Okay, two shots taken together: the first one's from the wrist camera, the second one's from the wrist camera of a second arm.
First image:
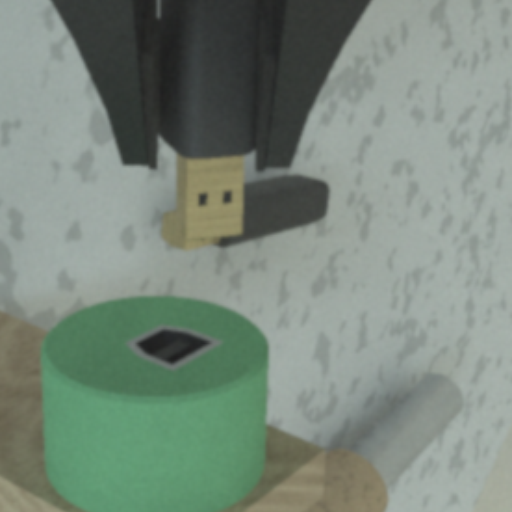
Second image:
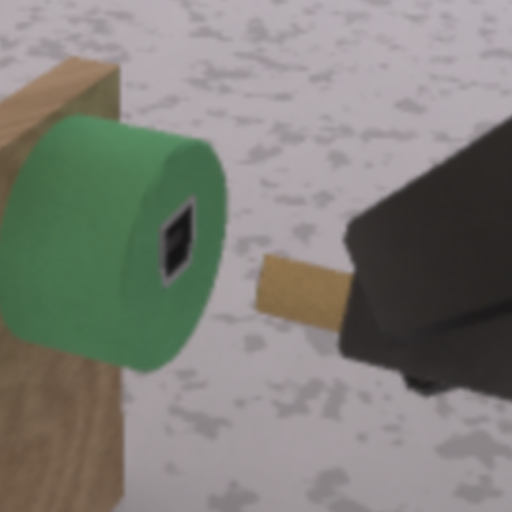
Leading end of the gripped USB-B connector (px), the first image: (205, 229)

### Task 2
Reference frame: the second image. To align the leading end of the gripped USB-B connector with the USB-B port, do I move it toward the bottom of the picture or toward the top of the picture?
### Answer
Up

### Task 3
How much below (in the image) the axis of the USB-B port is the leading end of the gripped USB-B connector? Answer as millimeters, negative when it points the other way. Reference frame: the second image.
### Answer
2.4

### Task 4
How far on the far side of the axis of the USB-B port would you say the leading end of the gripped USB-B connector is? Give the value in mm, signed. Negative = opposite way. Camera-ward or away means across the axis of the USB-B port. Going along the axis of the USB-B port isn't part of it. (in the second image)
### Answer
-5.6

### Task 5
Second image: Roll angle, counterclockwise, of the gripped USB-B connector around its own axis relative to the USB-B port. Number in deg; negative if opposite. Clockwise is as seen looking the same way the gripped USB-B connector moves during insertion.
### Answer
-31.1

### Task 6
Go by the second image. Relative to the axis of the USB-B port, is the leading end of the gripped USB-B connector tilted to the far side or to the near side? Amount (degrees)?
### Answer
0.2 degrees to the far side
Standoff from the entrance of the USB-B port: 15.7 mm
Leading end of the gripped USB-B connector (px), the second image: (267, 283)
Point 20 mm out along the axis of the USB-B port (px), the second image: (317, 275)
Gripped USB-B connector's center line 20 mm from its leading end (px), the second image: (418, 321)
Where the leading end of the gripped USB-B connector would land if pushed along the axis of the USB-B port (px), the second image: (156, 257)
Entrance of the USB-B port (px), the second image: (177, 242)
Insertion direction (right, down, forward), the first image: [-0.02, 0.94, 0.34]
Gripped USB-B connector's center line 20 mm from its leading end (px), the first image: (207, 86)
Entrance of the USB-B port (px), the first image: (170, 344)
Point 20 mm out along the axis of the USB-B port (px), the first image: (171, 209)
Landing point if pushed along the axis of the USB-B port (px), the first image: (203, 332)

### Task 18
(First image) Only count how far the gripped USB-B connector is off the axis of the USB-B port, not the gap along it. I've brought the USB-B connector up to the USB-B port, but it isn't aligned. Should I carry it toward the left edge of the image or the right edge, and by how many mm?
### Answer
The left edge, 4.5 mm

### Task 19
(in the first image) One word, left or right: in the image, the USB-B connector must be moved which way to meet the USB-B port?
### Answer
left
